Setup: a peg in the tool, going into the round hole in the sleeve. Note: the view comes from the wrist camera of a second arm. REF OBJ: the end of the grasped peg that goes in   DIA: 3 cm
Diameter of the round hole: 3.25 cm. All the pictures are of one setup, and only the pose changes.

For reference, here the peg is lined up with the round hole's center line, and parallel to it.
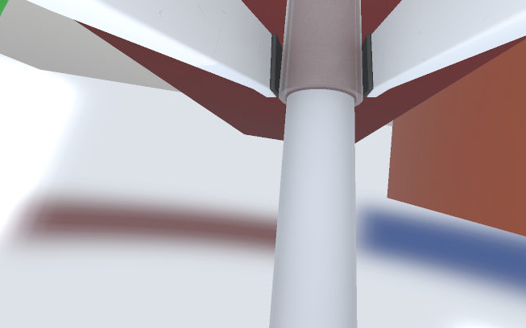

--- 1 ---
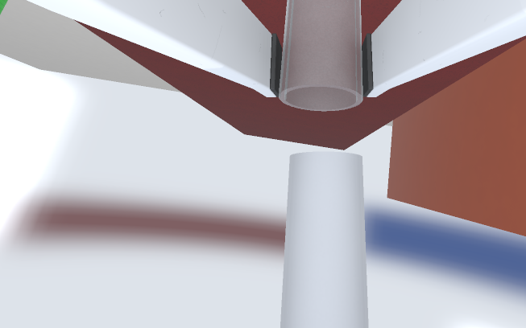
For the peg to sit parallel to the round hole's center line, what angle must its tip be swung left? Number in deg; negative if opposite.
-1

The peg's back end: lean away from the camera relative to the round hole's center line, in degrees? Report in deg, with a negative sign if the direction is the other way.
-1

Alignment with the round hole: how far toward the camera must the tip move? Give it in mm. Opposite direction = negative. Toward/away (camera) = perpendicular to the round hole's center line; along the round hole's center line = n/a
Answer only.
0

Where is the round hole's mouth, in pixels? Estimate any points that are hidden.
[320, 99]

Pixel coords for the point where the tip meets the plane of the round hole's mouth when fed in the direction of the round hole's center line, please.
[327, 99]

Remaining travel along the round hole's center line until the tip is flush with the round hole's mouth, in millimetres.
25 mm

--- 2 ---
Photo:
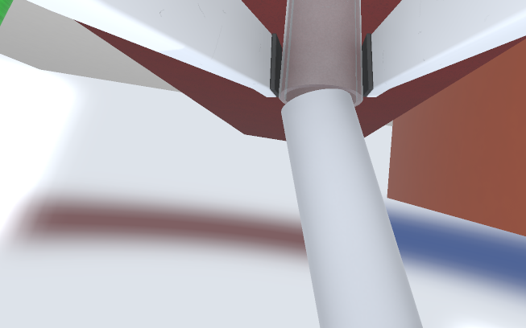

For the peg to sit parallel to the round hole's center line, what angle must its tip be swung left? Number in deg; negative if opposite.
-15

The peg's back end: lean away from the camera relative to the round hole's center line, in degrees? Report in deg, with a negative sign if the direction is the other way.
-7

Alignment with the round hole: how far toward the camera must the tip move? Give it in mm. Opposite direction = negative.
-6

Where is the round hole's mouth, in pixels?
[320, 99]

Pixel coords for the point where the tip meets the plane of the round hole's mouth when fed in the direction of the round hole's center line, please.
[317, 94]

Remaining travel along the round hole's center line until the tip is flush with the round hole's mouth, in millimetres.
5 mm

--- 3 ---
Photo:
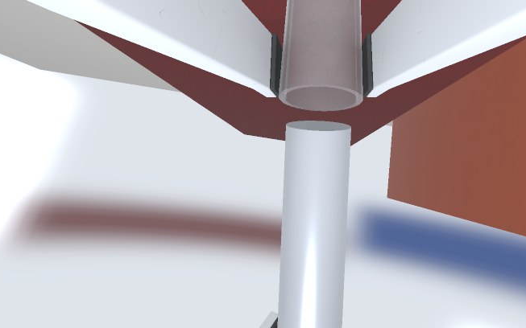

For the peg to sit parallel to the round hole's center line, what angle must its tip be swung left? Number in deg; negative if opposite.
1

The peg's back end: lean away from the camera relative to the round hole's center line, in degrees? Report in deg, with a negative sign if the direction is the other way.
22

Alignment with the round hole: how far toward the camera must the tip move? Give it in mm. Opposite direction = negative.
9

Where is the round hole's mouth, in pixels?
[320, 99]

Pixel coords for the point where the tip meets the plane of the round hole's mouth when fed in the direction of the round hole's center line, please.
[319, 105]

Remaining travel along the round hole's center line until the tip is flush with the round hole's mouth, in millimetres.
10 mm

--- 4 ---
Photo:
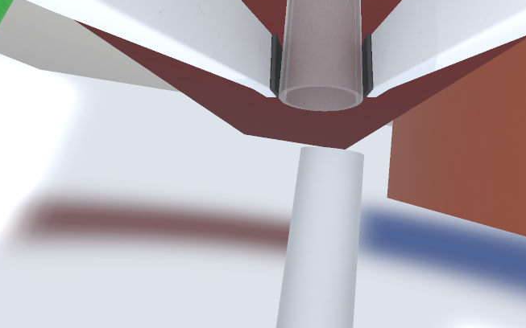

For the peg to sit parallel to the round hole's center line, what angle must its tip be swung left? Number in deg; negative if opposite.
5

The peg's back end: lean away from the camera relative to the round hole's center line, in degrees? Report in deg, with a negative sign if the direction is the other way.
1

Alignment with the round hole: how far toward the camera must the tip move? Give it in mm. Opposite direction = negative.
16

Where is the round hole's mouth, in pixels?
[320, 99]

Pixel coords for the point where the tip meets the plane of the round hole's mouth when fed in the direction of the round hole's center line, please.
[332, 110]

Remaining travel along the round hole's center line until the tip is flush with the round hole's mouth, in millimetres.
21 mm

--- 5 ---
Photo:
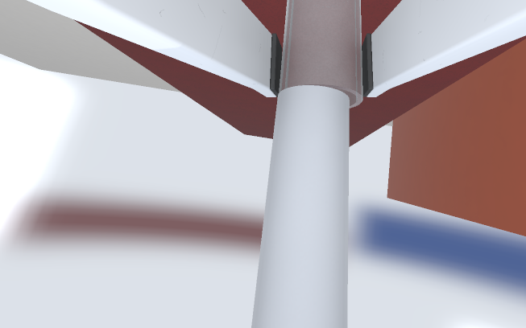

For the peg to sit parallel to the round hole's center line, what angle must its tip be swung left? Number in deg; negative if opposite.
1

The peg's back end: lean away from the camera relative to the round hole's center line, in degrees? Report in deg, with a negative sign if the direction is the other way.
-2

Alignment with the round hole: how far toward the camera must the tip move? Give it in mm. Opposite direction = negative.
-7

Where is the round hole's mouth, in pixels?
[320, 99]

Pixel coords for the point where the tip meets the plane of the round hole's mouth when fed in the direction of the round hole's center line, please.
[313, 94]

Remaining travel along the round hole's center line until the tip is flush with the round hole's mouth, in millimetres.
2 mm

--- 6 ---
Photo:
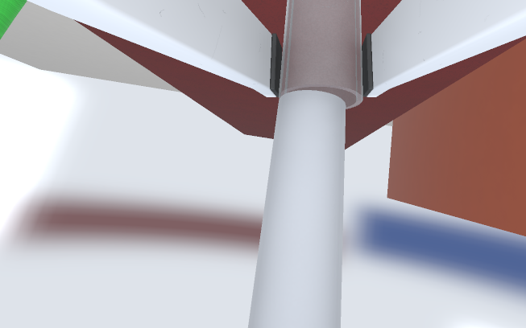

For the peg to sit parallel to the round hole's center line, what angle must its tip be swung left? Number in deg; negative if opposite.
2

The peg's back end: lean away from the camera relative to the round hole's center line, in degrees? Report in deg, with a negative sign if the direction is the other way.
-5

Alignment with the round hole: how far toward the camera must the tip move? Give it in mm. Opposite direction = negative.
2

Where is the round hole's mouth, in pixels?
[320, 99]

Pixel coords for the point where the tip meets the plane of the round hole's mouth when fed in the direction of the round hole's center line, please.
[312, 100]

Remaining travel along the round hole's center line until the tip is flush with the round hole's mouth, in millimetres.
2 mm
